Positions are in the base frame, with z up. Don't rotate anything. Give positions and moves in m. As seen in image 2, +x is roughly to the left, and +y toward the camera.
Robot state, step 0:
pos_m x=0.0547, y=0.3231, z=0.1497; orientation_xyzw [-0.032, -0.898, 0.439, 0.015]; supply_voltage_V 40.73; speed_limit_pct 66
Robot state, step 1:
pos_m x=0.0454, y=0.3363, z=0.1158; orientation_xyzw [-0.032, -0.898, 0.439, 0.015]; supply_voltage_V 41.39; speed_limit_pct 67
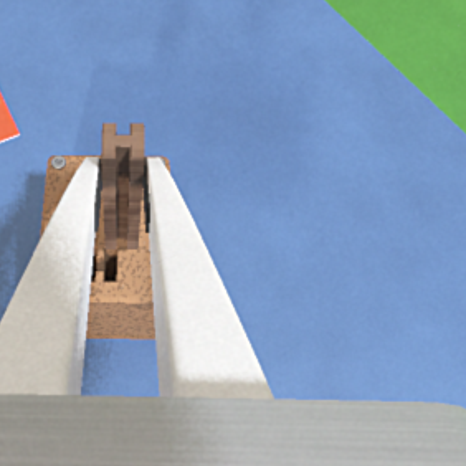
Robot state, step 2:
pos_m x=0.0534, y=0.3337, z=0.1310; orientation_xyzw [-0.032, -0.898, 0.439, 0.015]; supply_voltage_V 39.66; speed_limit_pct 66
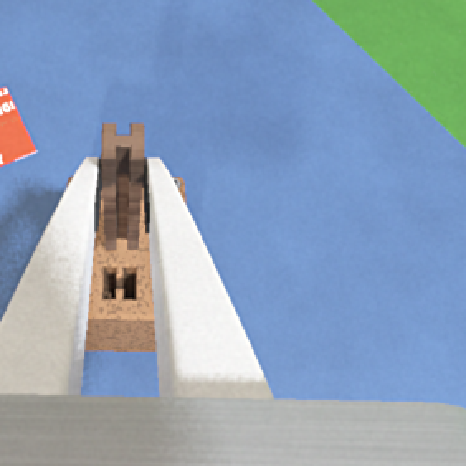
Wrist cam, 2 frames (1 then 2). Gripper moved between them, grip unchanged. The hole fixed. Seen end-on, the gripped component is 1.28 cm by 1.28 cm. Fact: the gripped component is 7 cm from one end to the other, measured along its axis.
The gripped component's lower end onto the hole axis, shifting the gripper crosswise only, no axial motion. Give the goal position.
x=0.0548, y=0.3440, z=0.1310

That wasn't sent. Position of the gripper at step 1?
x=0.0454, y=0.3363, z=0.1158

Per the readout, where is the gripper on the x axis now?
0.0534 m

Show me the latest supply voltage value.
39.66 V
